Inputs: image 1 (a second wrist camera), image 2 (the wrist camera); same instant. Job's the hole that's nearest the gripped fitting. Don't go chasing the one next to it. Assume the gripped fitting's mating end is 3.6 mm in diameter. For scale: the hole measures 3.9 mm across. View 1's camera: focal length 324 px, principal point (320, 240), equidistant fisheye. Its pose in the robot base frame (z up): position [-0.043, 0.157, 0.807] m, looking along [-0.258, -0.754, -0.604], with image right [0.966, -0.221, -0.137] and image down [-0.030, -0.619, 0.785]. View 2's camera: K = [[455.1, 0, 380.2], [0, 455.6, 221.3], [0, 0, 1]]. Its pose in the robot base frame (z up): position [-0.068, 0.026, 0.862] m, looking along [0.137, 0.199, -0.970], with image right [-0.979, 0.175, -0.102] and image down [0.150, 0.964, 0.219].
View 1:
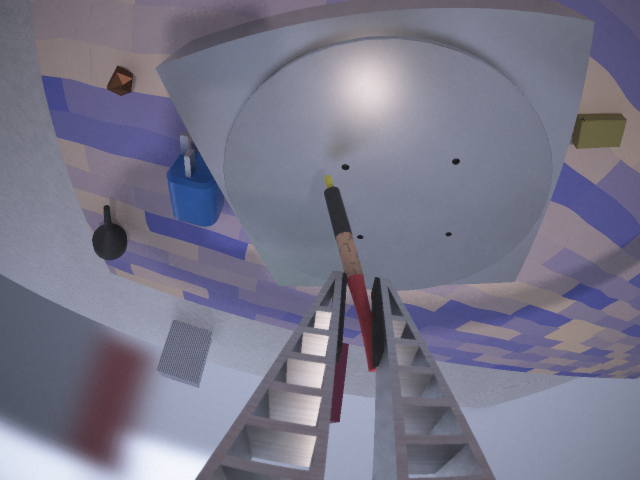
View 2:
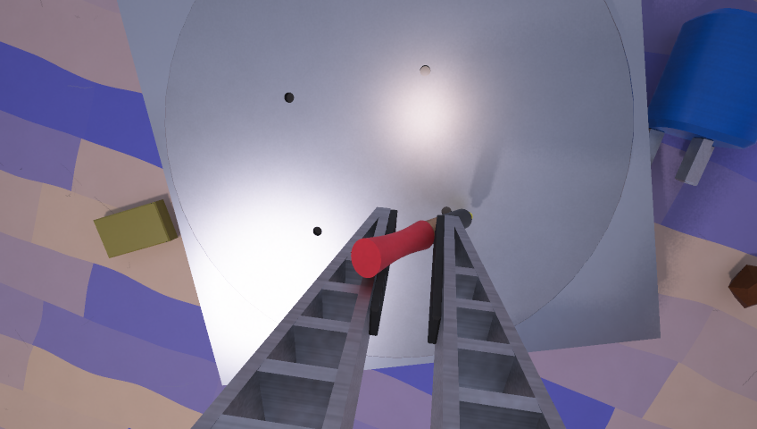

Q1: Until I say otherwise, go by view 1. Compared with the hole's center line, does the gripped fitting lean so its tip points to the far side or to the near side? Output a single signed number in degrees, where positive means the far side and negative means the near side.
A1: -3

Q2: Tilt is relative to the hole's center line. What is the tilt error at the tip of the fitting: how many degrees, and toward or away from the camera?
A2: 3° toward the camera

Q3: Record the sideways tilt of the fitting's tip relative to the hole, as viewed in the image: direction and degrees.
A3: Left, 19°

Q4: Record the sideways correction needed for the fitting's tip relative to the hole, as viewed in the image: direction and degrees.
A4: Right, 19°

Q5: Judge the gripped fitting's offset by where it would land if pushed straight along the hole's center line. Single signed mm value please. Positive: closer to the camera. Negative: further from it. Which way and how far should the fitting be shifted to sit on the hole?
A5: 0.9

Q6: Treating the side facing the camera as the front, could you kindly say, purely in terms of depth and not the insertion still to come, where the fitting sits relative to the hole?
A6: Behind it

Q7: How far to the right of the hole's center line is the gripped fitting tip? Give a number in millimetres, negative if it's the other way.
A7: -7.5
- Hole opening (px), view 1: (345, 167)
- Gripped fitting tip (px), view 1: (327, 177)
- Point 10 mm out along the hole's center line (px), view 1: (343, 181)
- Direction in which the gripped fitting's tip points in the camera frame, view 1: [-0.18, -0.83, 0.53]
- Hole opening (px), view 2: (446, 211)
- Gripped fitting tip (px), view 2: (467, 216)
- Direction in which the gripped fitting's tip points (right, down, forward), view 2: [0.41, -0.11, 0.91]
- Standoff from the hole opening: 8.3 mm
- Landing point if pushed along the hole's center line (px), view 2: (466, 212)
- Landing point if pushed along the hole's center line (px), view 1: (329, 166)

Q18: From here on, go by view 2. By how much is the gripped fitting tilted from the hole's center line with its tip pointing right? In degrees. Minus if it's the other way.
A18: 18

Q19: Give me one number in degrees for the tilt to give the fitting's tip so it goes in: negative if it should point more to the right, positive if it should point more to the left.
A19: +18°
